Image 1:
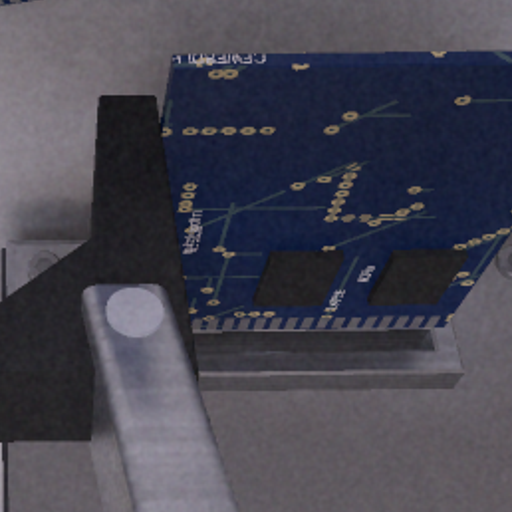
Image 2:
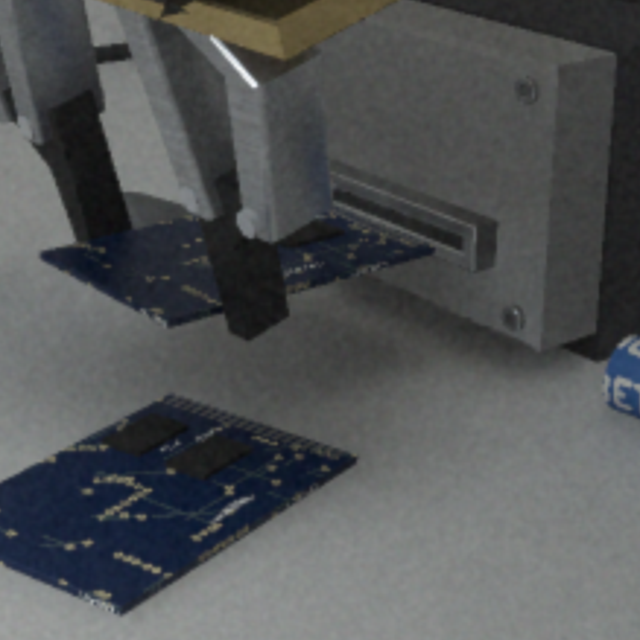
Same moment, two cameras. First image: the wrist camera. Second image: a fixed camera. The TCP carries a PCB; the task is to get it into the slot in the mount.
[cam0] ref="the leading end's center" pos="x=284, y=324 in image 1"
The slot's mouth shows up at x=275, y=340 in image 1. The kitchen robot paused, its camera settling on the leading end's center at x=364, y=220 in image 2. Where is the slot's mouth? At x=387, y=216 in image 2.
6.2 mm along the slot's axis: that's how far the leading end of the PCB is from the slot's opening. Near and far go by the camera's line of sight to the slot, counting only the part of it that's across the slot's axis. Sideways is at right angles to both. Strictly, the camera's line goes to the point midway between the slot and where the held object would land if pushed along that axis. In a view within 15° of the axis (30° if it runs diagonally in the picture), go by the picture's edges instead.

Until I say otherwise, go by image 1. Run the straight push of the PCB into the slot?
Yes. It's lined up and straight, so slide it straight in.
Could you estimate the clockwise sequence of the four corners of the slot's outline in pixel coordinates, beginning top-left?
x=117, y=331, x=431, y=328, x=435, y=348, x=118, y=352
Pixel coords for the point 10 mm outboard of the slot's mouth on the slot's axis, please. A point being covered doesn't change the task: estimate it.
x=288, y=310
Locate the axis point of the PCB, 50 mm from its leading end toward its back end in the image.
x=373, y=121
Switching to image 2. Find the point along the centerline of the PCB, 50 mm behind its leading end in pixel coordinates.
x=152, y=275
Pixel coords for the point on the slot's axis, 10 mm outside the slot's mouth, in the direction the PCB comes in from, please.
x=349, y=226
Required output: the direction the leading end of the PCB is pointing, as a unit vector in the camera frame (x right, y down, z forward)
[0.77, -0.19, 0.61]
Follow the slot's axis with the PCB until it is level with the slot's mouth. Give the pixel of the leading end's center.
x=387, y=214
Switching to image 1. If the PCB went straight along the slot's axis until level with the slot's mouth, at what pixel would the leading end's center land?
x=276, y=342
